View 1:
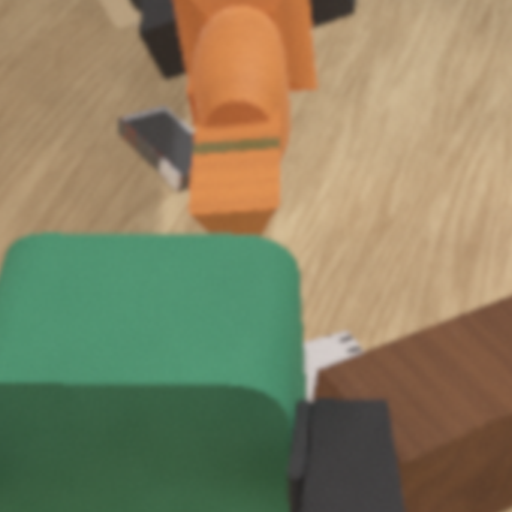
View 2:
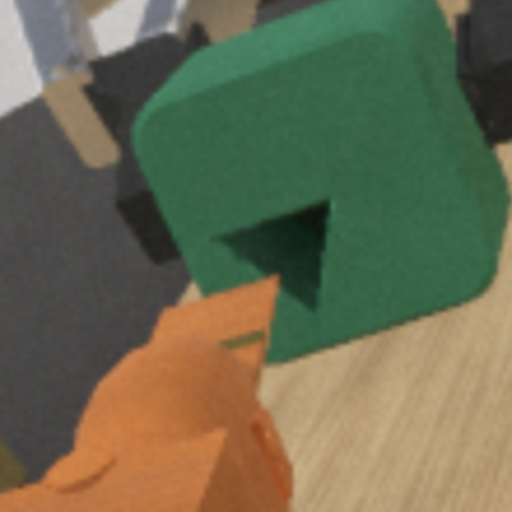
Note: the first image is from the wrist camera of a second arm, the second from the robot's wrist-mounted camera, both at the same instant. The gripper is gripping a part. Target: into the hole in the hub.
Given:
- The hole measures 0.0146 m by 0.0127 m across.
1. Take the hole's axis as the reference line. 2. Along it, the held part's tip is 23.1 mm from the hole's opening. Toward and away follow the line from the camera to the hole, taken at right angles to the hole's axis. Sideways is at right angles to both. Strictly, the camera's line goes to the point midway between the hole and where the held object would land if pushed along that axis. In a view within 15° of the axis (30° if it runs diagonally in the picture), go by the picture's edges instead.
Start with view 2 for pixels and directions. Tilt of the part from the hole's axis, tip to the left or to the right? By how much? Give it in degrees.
left, 4.9°

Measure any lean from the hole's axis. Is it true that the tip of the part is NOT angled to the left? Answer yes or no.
no
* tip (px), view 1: (237, 231)
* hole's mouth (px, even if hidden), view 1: (211, 352)
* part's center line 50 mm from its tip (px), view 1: (244, 52)
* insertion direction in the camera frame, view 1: [0.00, 0.73, -0.68]
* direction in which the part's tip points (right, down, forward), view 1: [0.06, 0.69, -0.72]
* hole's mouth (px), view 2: (287, 253)
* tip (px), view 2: (234, 323)
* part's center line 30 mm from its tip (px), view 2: (196, 451)
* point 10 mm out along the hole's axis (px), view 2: (272, 282)
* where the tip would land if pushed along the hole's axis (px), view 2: (273, 251)
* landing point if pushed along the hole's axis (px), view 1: (222, 348)
